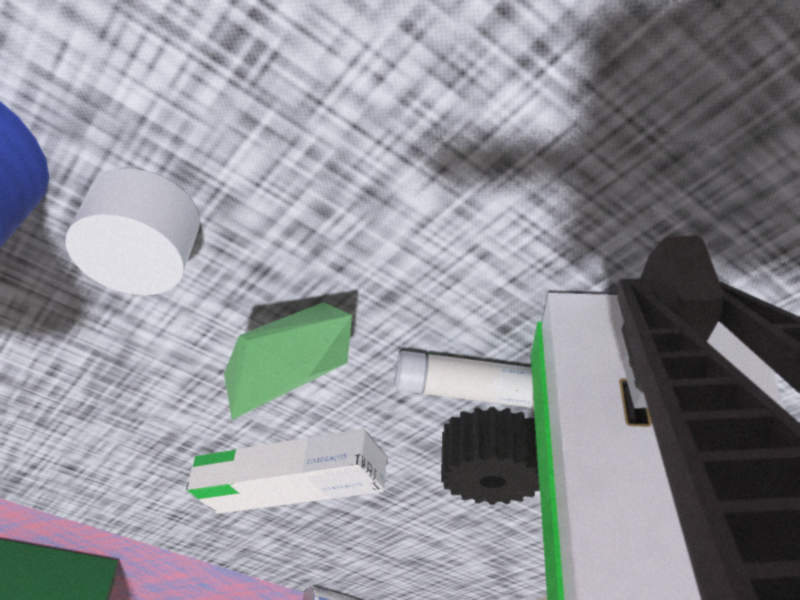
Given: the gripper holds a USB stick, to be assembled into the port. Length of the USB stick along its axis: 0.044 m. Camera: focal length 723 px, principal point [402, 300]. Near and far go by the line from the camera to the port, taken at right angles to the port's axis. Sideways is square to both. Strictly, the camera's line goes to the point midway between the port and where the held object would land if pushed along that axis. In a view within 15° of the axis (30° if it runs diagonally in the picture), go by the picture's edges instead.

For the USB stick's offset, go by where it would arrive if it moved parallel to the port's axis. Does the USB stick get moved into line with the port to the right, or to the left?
right
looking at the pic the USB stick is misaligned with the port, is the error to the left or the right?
to the left
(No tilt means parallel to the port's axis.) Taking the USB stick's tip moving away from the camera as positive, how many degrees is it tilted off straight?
6°
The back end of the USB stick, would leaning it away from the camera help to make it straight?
Yes
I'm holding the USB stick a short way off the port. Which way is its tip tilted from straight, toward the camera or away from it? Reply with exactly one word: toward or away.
away
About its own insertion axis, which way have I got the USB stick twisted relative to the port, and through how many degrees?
Counterclockwise, through 6 degrees.
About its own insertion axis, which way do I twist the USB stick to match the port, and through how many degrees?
Clockwise, through 6 degrees.
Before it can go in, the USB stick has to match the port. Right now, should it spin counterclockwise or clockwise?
clockwise
